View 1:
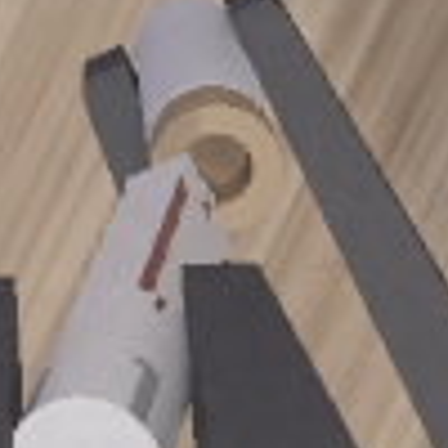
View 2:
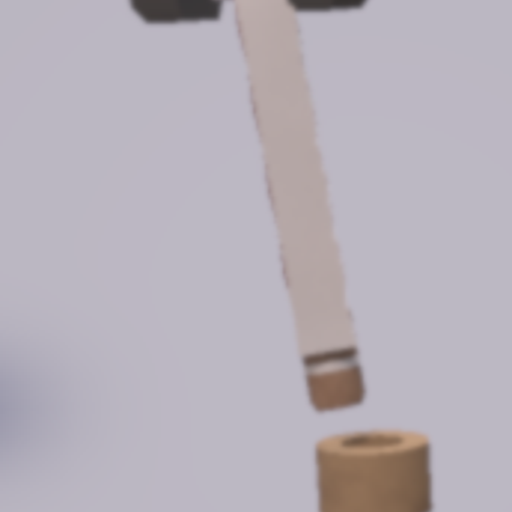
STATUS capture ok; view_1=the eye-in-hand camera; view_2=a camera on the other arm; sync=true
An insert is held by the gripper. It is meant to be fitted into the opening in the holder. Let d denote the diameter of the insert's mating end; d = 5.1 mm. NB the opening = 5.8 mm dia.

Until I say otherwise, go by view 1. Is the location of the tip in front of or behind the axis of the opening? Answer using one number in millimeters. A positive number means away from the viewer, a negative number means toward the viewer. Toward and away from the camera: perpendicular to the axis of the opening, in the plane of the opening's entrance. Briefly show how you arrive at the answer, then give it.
View 1: tip at [186, 194], opening at [216, 169]
View 2: tip at [339, 407], opening at [372, 441]
Let g be the gap along the axis, d the offset away from view 1's camera, and s the offset to the right in view 1
s ≈ -2.7 mm
In view 1 it looks 1.4 mm out along the axis: 0.29 g + 0.96 d + 0.02 s = 1.4
In view 2 it looks 3.3 mm out along the axis: 0.98 g - 0.19 d - 0.05 s = 3.3
Solving: g = 3.3 mm, d = 0.5 mm
Answer: 0.5
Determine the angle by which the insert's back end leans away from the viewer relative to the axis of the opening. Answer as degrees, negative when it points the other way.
-3
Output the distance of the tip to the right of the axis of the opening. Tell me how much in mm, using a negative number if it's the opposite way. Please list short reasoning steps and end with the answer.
Tip at [186, 194], opening at [216, 169]
Gap along the axis ≈ 3.3 mm
Pushed straight in, it lands at [184, 181]
Its miss has a component of 34.2 px to the left
Scale that way ≈ 12.64 px/mm
Offset = 34.2 / 12.64 = 2.7 mm
Answer: -2.7
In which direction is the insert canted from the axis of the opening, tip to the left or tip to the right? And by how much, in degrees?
right, 8 degrees
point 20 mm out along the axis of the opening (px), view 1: [235, 249]
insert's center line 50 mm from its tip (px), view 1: [102, 425]
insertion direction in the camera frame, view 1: [0.01, -0.12, 0.99]
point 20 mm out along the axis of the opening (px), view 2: [360, 221]
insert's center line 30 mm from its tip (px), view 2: [278, 78]
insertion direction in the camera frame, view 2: [0.05, 0.99, 0.14]
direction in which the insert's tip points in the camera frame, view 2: [0.18, 0.98, 0.05]
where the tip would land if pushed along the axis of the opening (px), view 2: [341, 443]
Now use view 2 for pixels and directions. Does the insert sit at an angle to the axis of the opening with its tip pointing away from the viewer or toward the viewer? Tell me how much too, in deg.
toward, 5 degrees
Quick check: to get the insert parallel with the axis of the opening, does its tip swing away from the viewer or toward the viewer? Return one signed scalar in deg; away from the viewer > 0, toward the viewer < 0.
5
